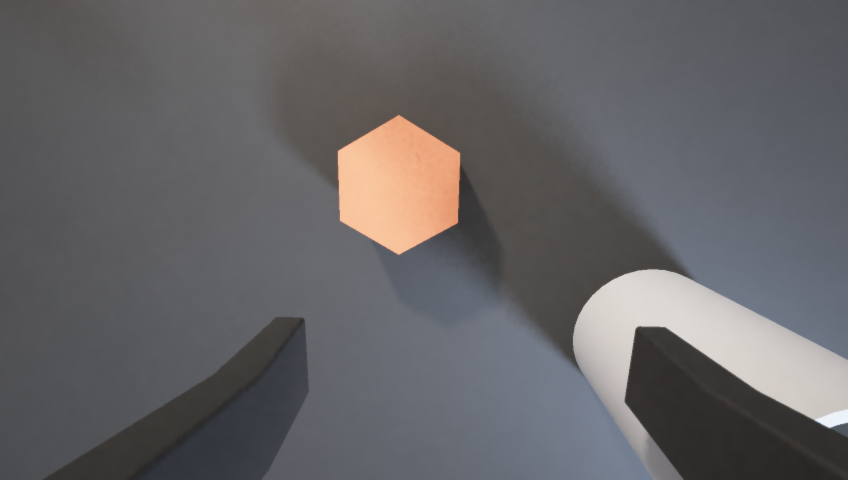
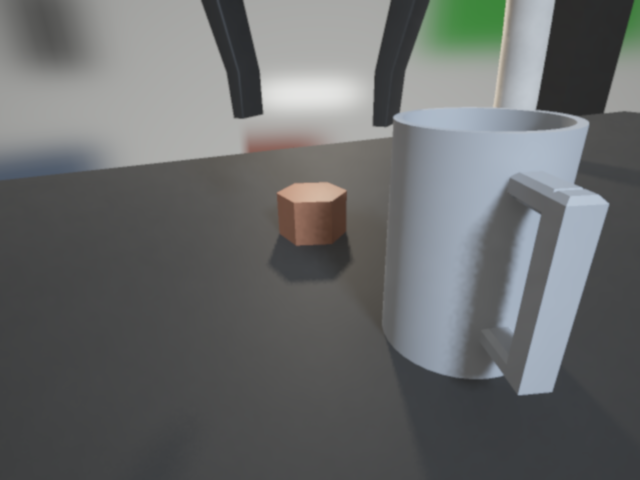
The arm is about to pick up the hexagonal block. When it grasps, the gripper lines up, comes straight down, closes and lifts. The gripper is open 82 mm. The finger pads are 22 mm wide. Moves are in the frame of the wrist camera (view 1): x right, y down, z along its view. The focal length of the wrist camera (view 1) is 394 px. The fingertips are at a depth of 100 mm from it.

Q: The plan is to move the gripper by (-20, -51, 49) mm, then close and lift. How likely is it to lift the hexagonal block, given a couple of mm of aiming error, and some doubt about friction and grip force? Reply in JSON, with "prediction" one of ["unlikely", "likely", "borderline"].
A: {"prediction": "borderline"}

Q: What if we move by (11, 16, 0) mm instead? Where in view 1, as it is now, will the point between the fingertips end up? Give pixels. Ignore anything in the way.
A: (508, 425)

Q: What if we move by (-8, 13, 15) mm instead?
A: (435, 389)
